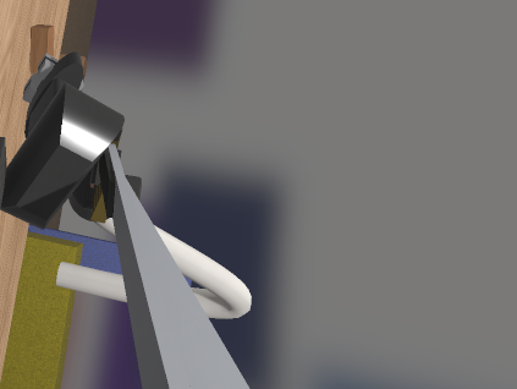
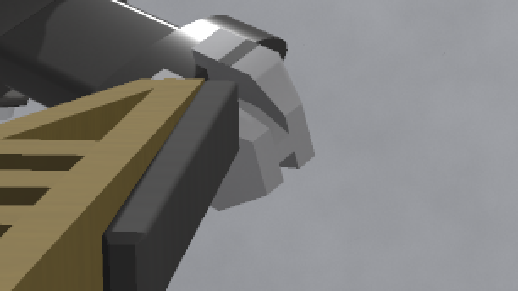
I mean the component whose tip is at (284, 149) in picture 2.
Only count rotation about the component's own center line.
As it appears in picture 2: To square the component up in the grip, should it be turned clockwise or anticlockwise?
Clockwise

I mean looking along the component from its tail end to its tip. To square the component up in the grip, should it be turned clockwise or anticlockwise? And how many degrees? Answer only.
Anticlockwise, 31°

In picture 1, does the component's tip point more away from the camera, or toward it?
Away
